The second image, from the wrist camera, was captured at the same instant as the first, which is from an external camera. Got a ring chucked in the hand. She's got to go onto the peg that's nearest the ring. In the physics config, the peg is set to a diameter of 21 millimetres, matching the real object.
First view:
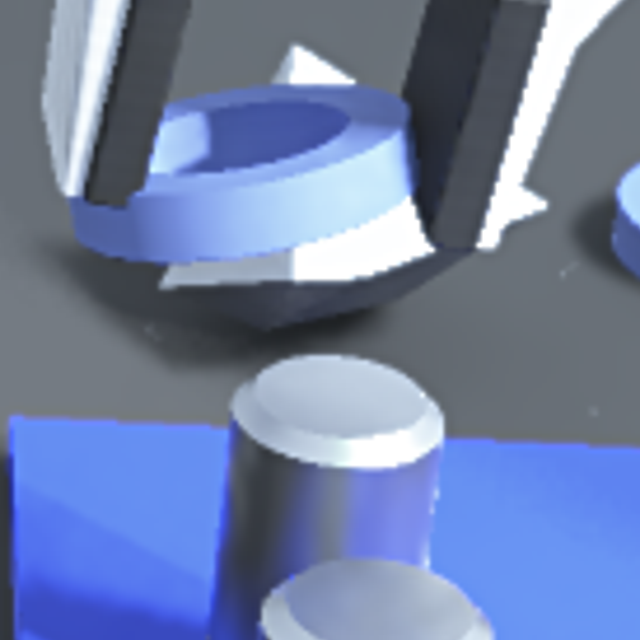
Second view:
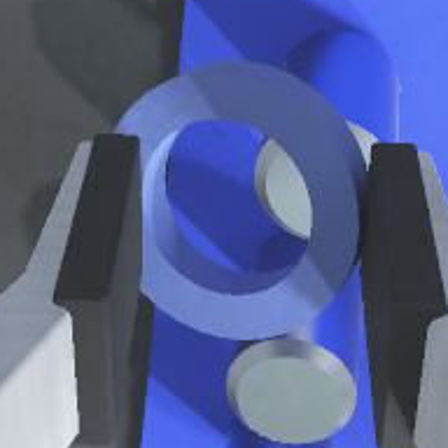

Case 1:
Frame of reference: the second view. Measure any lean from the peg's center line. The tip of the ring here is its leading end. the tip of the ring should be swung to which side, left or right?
left
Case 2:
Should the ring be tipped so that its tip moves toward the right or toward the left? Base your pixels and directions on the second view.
Its tip should move toward the left.
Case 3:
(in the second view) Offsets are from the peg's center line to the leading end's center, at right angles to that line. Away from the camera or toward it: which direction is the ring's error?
Toward the camera.
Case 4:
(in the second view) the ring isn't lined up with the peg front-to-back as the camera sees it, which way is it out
forward, toward the camera
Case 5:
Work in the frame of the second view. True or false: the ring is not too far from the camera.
True
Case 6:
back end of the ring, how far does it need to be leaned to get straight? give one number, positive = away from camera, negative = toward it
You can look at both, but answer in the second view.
+9°
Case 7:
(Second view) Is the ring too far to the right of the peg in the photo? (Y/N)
N
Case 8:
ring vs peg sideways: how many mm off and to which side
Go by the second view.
11 mm, left
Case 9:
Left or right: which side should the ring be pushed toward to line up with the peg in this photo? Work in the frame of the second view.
right
